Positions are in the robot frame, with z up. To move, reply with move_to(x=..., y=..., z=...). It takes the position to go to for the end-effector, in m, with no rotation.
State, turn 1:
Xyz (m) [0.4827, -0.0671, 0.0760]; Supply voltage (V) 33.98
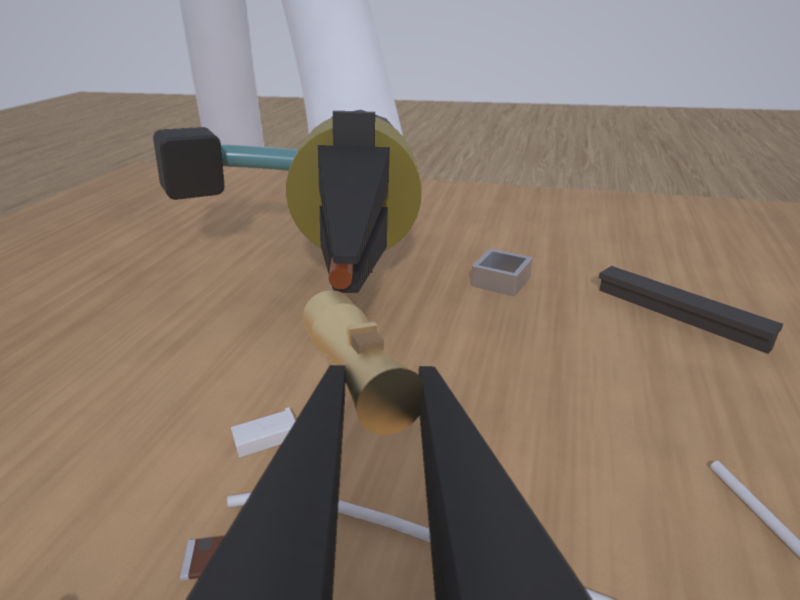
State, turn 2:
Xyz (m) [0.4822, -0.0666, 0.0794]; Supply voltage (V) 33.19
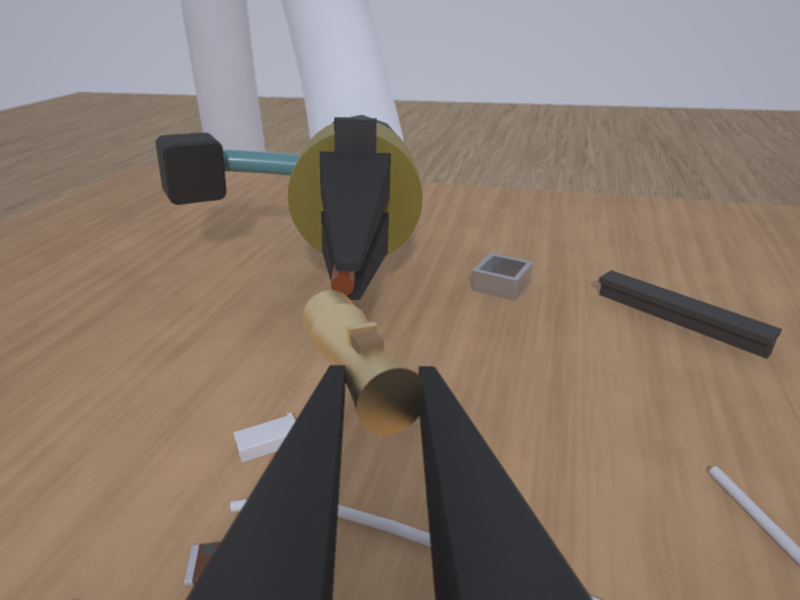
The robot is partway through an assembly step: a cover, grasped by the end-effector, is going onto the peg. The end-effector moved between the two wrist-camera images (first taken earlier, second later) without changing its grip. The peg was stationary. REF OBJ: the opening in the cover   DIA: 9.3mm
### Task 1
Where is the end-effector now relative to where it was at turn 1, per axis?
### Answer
[-0.0005, 0.0005, 0.0034]
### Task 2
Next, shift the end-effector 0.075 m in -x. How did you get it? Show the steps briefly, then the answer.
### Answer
Now at [0.4822, -0.0666, 0.0794]
Move by [-0.0750, 0.0000, 0.0000]
x: 0.4822 - 0.0750 = 0.4072
y: -0.0666 + 0.0000 = -0.0666
z: 0.0794 + 0.0000 = 0.0794
So: move_to(x=0.4072, y=-0.0666, z=0.0794)
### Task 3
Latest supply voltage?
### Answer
33.19 V
